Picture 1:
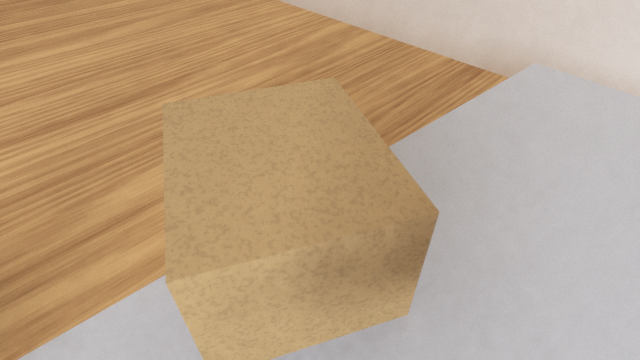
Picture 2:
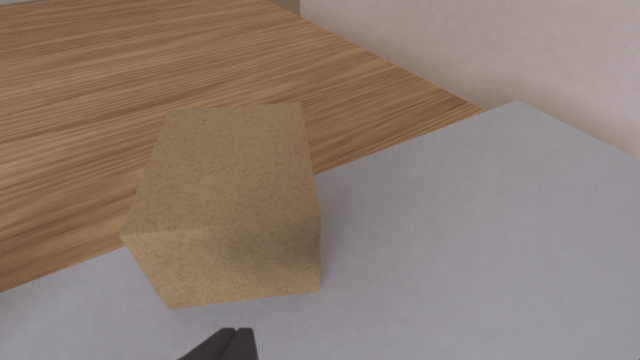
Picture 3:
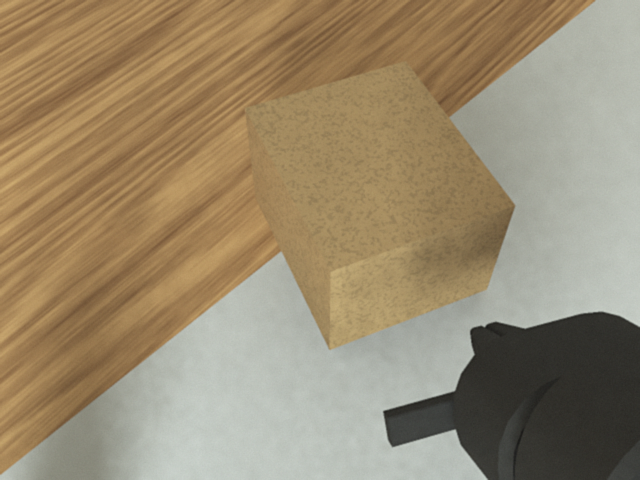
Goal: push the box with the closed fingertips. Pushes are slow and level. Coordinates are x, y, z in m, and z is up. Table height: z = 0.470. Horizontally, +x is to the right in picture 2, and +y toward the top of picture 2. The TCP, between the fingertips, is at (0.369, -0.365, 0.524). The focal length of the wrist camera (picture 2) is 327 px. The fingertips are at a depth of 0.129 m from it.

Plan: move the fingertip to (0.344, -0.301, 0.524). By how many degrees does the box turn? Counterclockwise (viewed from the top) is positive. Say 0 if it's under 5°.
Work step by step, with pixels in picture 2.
The push goes from (237, 338) to (211, 215).
In picture 2, it goes mostly up.
The center of mass is at (240, 196). Projected to the push's height, it's at (235, 174).
The push's line passes left of the center of mass.
Pushing up, left of the center of mass, turns it clockwise.
Answer: -9
